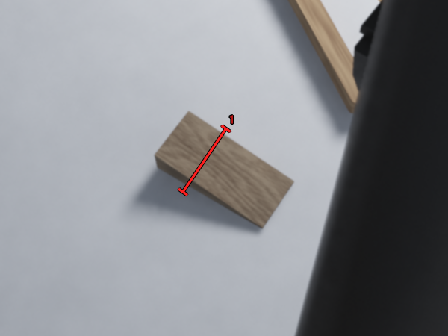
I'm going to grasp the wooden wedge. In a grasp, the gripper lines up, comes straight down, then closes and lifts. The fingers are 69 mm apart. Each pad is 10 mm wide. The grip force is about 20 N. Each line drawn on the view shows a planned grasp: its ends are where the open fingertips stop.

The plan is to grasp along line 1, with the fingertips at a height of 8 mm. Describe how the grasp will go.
It's held firmly, and lifts cleanly.
